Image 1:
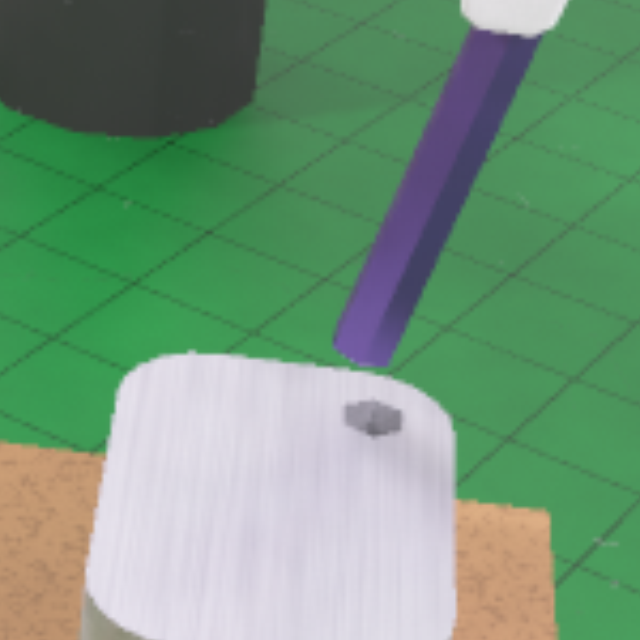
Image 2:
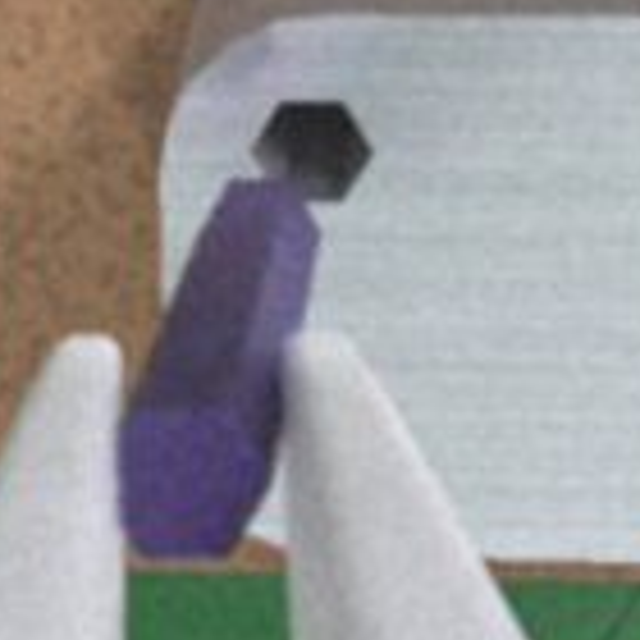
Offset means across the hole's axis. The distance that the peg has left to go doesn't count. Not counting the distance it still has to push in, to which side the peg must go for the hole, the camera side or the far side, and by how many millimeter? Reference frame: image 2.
To the camera side, 3.0 mm.
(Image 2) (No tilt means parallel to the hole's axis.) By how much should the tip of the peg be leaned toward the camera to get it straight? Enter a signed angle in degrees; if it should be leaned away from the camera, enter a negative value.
13°
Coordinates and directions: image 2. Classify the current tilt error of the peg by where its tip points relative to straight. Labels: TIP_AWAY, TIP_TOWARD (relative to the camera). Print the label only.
TIP_AWAY
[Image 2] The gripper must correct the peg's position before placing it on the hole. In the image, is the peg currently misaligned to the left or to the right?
To the left
